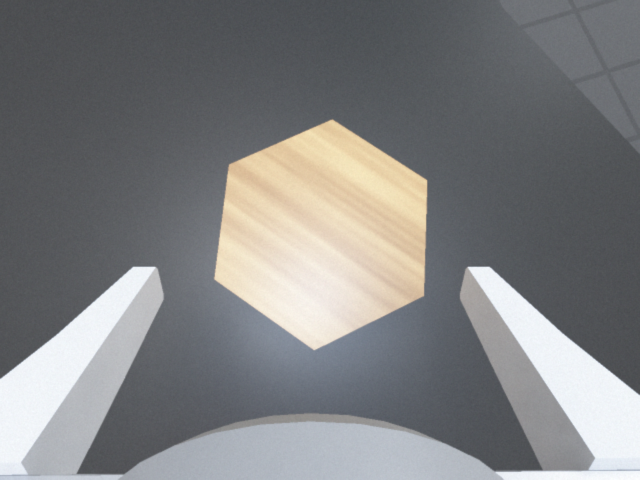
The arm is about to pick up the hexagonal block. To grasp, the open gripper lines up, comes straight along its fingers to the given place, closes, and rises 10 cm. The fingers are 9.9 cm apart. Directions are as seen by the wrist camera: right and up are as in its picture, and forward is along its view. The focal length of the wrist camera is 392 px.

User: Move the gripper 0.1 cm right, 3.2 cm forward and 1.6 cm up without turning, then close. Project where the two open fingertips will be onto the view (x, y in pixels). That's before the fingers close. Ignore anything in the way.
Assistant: [195, 233] and [437, 233]

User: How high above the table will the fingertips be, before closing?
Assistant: 2.6 cm

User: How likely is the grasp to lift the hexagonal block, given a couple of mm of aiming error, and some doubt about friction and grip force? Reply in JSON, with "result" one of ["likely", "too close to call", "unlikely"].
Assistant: {"result": "likely"}

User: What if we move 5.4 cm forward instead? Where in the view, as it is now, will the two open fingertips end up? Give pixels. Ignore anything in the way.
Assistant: [207, 269] and [420, 269]
